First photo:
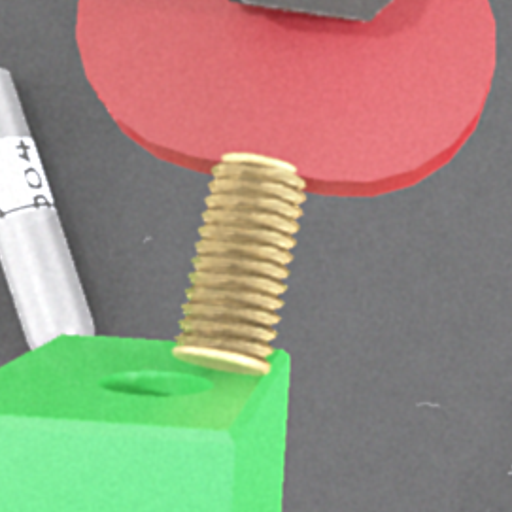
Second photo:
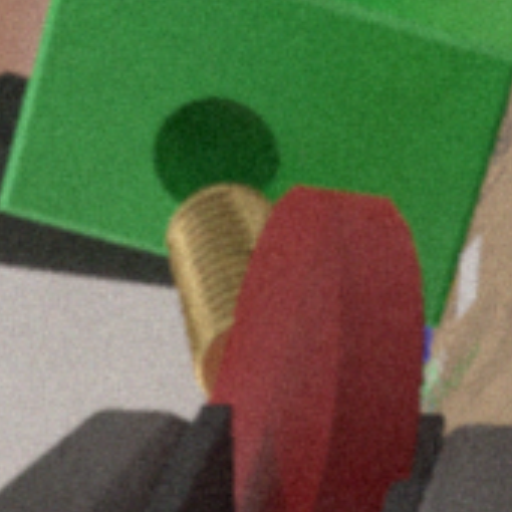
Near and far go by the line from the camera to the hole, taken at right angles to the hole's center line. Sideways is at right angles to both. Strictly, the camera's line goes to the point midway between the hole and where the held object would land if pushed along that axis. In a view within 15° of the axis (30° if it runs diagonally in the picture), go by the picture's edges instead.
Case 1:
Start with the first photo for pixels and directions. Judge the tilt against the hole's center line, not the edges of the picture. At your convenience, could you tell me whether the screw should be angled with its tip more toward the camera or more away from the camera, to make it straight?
Away
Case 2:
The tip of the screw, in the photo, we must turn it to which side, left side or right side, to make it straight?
right
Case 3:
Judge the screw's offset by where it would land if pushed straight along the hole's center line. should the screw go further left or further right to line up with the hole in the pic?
further left
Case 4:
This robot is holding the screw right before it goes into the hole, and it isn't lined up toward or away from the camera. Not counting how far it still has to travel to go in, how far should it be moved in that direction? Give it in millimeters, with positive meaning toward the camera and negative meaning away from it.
+1.2 mm
